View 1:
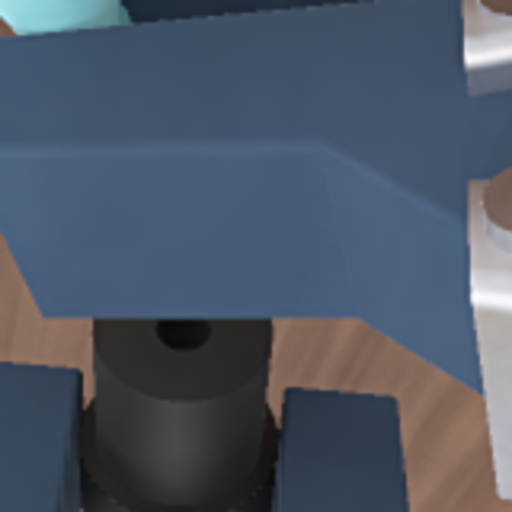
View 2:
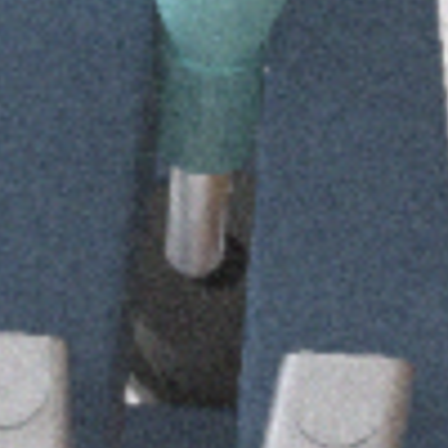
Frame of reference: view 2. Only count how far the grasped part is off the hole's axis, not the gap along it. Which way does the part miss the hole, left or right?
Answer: left
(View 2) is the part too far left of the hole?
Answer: yes
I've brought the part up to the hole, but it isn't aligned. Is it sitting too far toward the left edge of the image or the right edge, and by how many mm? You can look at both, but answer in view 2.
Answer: The left edge, 1.6 mm
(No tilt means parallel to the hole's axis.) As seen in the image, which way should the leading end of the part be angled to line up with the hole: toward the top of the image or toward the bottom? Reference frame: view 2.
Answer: top
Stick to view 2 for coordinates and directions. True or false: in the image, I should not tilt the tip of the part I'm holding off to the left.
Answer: True
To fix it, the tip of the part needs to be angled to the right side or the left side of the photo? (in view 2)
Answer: It needs to be angled to the right side.
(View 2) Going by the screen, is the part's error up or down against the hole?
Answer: The error is down on the screen.
